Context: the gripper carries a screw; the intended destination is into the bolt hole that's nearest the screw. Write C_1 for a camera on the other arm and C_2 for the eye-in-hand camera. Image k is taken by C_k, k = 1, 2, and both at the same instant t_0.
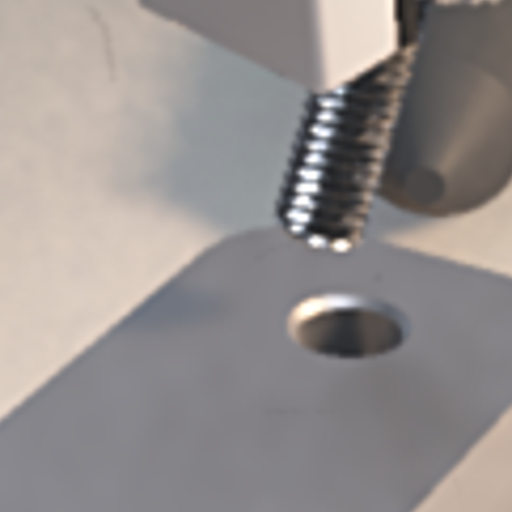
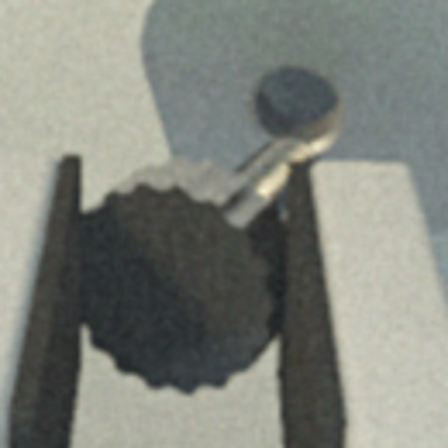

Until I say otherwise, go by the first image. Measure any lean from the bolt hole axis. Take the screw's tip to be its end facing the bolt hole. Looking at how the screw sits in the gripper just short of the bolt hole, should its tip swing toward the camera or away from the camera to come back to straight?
Its tip should swing 6° away from the camera.
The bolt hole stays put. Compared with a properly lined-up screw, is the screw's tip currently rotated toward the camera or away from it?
The tip is rotated 6° toward the camera.
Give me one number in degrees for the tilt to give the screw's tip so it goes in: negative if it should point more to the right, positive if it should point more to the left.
-14°
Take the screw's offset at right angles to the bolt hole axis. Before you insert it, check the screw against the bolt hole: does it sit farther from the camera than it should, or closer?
Farther
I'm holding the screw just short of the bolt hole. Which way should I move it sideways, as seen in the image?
Right.
